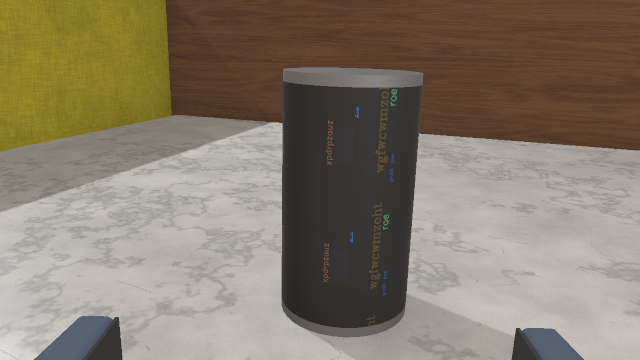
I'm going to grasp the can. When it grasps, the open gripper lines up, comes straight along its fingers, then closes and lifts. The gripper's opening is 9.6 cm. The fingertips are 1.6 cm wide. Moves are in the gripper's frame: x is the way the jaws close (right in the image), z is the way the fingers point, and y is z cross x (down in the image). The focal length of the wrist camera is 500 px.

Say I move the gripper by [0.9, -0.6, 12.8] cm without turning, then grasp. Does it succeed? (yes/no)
yes
